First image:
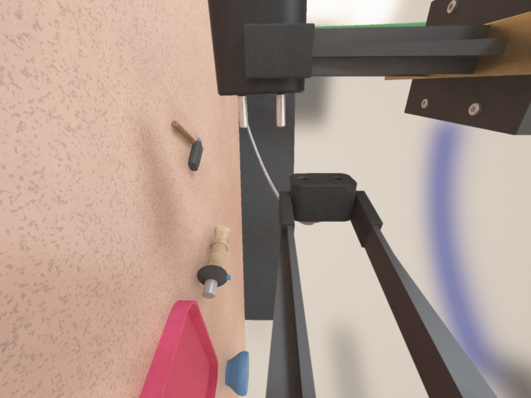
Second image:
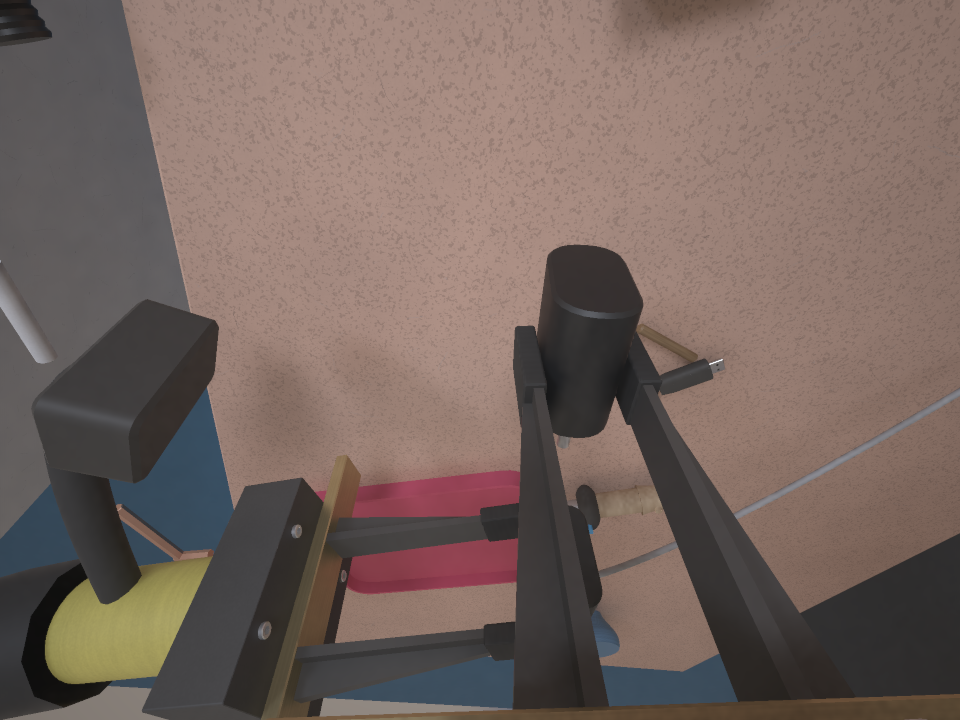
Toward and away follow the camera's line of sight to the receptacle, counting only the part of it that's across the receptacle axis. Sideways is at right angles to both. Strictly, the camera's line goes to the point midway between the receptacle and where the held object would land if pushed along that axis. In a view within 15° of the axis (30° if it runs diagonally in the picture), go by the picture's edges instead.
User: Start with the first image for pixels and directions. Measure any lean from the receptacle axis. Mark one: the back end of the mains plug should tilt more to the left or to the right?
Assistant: right
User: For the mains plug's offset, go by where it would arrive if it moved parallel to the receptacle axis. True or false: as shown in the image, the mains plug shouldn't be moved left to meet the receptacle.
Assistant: True
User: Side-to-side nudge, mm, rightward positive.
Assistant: 32 mm
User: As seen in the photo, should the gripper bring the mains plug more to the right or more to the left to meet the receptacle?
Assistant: It should bring it more to the right.
